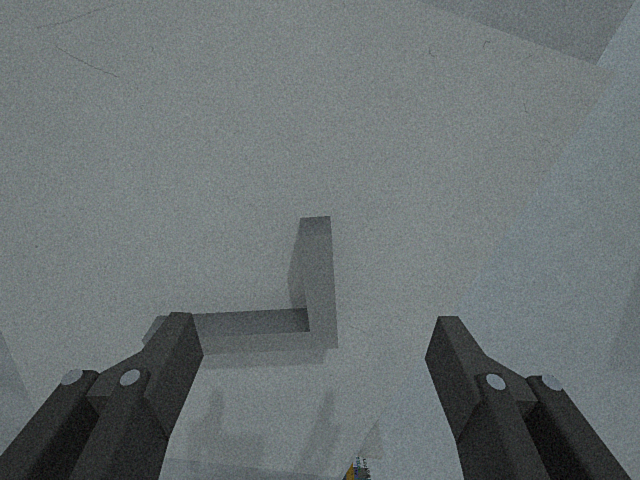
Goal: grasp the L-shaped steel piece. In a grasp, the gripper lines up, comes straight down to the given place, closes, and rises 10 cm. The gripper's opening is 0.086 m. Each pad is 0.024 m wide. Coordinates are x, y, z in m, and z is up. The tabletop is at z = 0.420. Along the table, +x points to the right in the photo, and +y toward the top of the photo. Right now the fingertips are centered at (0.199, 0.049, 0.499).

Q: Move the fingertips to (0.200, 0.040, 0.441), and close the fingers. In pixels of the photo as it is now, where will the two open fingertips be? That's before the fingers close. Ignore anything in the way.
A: (241, 263) and (396, 266)

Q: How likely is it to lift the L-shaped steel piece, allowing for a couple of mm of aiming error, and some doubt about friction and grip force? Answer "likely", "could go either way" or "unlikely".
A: could go either way

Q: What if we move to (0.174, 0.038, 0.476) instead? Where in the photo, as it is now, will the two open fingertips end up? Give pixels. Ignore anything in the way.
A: (165, 314) and (354, 316)

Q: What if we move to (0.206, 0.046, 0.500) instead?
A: (218, 345) and (449, 348)

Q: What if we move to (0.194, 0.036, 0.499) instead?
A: (191, 358) and (410, 361)

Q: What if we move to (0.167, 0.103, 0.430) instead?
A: (159, 142) and (339, 146)

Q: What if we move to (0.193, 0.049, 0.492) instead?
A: (189, 321) and (409, 324)

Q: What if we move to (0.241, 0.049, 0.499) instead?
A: (311, 335) and (542, 338)

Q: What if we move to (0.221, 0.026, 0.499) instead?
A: (264, 374) and (473, 376)
